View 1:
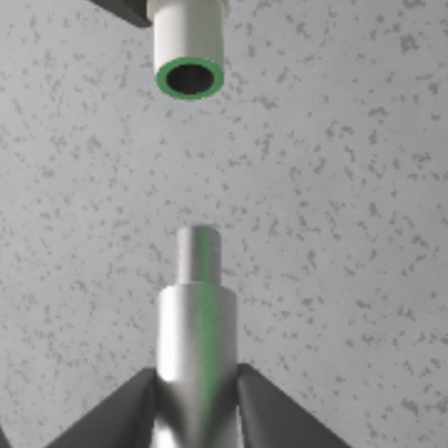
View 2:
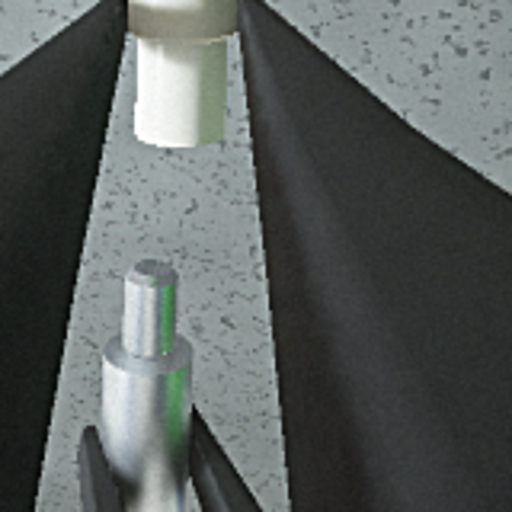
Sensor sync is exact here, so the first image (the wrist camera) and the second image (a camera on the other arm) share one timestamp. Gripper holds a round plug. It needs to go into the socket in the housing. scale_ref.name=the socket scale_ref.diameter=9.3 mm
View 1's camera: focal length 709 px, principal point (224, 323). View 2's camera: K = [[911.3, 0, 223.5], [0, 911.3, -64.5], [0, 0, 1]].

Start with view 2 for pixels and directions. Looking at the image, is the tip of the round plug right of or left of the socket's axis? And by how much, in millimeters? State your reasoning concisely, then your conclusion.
Tip at (152, 267), socket at (181, 132)
Gap along the axis ≈ 25.9 mm
Pushed straight in, it lands at (154, 112)
Its miss has a component of 27.3 px left
Scale that way ≈ 6.49 px/mm
Offset = 27.3 / 6.49 = 4.2 mm
Final answer: 4.2 mm left
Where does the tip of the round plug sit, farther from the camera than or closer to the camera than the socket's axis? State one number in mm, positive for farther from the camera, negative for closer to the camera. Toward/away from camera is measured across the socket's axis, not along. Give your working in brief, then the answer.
View 2: tip at (152, 267), socket at (181, 132)
View 1: tip at (198, 229), socket at (190, 79)
Let g be the gap along the axis, d the offset away from view 2's camera, and s the offset to the right in view 2
s ≈ -4.2 mm
In view 2 it looks 21.5 mm out along the axis: 0.95 g - 0.3 d = 21.5
In view 1 it looks 27.6 mm out along the axis: 0.8 g + 0.54 d - 0.26 s = 27.6
Solving: g = 26.0 mm, d = 10.6 mm
Final answer: 10.6
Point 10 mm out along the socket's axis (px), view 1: (191, 125)
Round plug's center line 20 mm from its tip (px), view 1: (197, 327)
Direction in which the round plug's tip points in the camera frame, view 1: [0.00, -0.95, 0.31]
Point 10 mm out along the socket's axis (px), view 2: (180, 197)
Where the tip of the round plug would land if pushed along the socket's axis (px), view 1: (195, 114)
